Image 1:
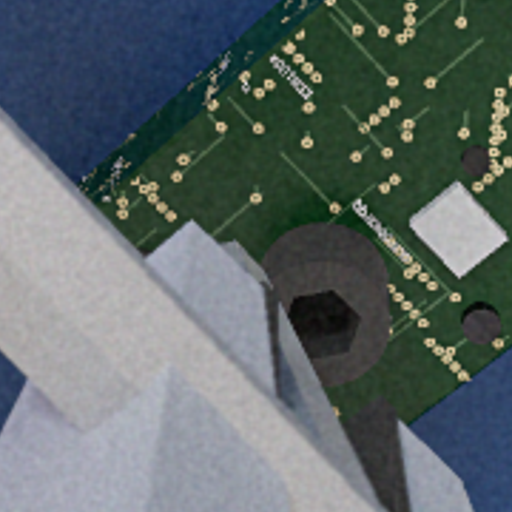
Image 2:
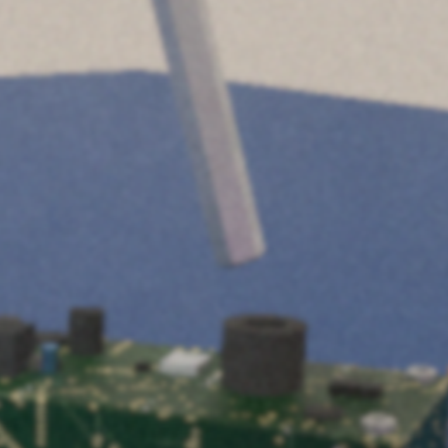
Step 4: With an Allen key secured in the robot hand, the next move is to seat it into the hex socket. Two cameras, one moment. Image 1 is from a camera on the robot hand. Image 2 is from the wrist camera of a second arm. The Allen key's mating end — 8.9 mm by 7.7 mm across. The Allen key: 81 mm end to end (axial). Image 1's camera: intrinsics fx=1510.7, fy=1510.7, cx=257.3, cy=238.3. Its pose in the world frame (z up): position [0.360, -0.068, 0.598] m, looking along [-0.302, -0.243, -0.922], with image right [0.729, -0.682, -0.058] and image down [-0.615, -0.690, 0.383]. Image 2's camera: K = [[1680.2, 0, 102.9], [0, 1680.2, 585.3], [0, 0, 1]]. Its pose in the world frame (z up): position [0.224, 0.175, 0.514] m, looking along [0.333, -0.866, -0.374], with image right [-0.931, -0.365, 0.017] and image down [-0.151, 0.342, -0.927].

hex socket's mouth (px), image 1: (321, 325)
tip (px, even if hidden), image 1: (222, 280)
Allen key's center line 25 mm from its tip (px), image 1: (238, 331)
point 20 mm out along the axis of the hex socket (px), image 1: (317, 411)
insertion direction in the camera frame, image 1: [0.06, -0.38, 0.92]
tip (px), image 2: (241, 260)
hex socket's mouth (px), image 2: (265, 323)
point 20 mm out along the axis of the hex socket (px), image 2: (270, 213)
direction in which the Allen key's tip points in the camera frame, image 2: [0.26, 0.90, 0.35]
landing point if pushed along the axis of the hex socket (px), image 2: (237, 340)
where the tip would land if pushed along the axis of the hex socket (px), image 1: (232, 228)

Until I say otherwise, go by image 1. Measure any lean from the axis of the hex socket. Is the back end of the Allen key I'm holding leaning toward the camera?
Yes.

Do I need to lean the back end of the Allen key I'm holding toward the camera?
No.

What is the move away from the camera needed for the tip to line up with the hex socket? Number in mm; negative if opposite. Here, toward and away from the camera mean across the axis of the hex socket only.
11

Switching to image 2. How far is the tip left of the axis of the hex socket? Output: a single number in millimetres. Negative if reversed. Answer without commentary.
5

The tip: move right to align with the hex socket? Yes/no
yes

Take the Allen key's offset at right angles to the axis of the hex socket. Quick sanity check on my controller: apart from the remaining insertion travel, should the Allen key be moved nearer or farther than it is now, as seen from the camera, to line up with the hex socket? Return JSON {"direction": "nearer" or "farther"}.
{"direction": "farther"}
